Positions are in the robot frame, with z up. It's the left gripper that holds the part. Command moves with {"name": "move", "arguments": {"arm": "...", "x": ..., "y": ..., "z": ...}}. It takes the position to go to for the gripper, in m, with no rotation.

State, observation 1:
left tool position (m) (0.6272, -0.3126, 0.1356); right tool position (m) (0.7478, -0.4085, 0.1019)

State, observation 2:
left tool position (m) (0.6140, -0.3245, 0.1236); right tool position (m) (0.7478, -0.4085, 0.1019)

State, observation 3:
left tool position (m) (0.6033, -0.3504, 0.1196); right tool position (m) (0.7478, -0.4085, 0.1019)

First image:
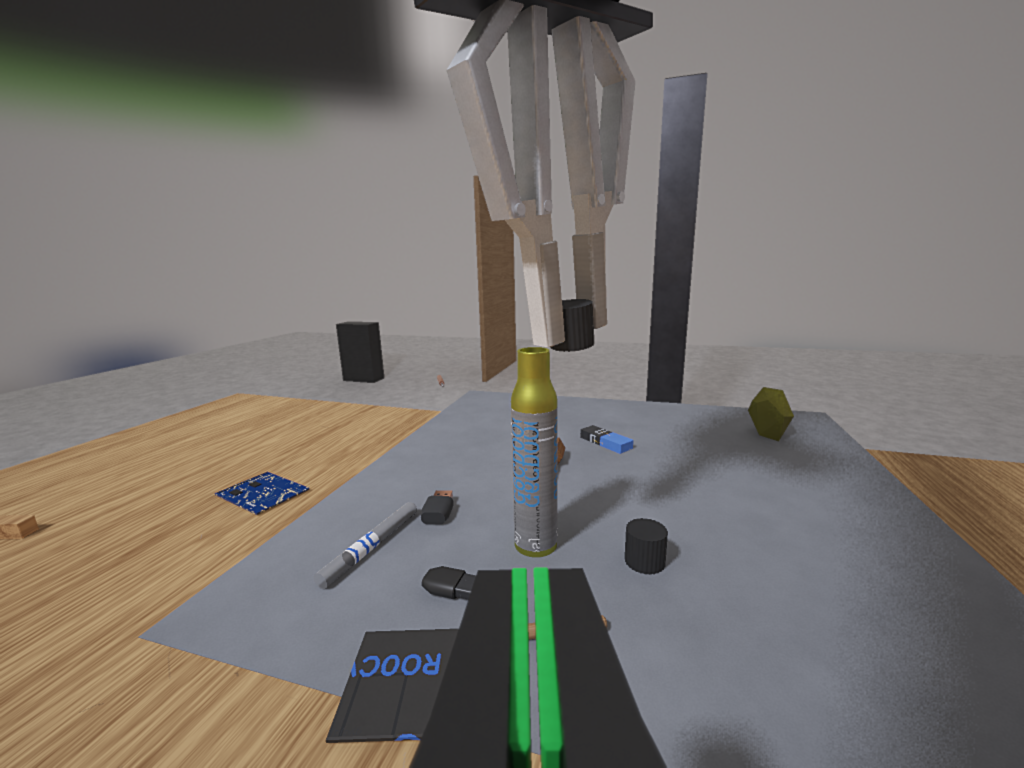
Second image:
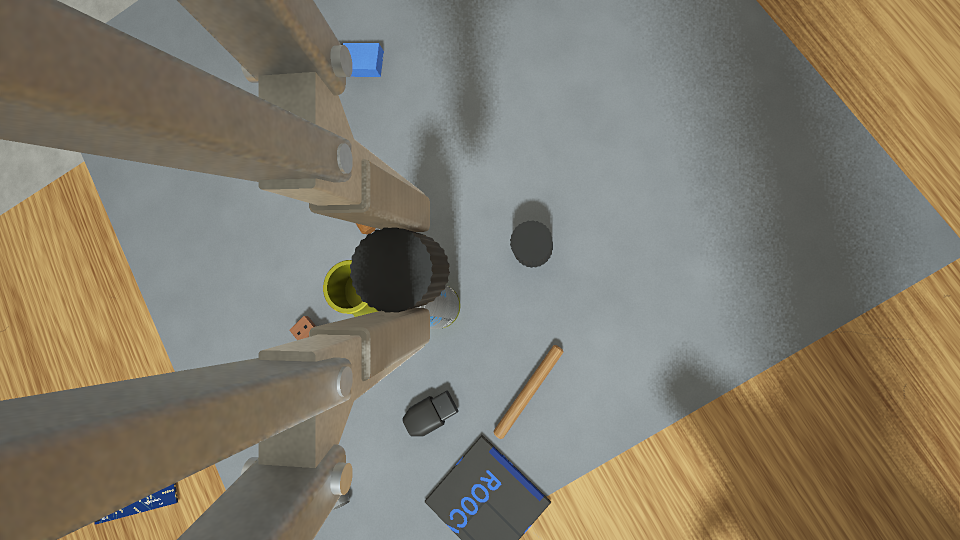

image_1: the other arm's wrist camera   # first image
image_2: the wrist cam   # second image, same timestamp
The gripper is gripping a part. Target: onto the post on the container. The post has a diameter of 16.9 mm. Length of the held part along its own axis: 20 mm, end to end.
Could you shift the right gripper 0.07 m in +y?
{"name": "move", "arguments": {"arm": "right", "x": 0.7478, "y": -0.3385, "z": 0.1019}}
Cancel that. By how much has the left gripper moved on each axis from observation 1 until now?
(-0.0239, -0.0378, -0.0160)
